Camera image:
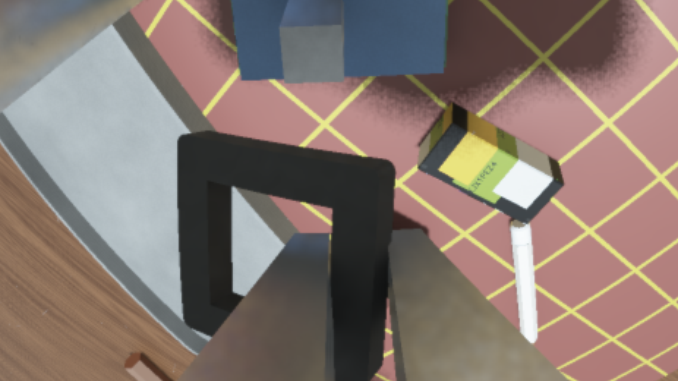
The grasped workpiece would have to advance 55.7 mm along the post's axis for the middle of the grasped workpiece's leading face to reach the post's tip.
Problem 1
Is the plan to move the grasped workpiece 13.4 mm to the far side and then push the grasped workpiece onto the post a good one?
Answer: Not yet. That move goes the wrong way. Tilt the grasped workpiece's tail end 29° right and 19° to the far side, pivoting on its leading end. Shift the grasped workpiece 13.4 mm to the near side. Then guide it straight on.
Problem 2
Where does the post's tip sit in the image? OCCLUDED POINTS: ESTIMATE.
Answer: (312, 55)
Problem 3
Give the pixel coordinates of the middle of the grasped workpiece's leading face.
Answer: (286, 250)
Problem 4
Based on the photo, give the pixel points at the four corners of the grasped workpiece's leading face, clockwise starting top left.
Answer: (202, 128), (397, 160), (383, 370), (206, 312)
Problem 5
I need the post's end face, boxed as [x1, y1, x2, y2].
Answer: [279, 24, 344, 83]
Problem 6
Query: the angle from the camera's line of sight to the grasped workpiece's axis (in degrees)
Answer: 38°
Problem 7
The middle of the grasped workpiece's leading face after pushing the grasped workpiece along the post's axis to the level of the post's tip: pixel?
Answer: (305, 101)
